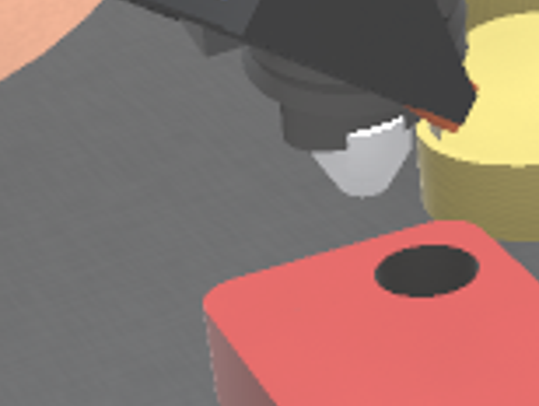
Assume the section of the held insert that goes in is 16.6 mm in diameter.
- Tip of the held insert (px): x=364, y=179
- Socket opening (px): x=426, y=270
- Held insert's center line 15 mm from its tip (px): x=358, y=108
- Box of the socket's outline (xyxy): [374, 244, 479, 297]
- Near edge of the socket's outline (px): x=429, y=296
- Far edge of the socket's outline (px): x=423, y=245
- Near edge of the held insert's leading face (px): x=365, y=196
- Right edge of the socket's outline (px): x=479, y=265
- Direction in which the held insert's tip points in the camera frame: [0.07, 0.75, 0.66]
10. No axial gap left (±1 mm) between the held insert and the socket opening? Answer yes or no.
No
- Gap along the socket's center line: 16.5 mm
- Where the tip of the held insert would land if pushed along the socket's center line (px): x=372, y=266
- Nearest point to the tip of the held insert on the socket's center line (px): x=418, y=183
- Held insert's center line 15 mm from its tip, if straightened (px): x=355, y=97
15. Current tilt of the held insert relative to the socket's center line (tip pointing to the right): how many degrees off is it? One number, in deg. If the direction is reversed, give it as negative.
-2
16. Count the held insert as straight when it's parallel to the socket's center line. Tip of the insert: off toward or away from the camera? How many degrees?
Away, 12°
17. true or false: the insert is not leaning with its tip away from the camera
false
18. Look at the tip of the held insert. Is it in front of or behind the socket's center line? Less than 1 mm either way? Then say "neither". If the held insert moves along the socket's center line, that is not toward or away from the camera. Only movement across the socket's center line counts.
Behind
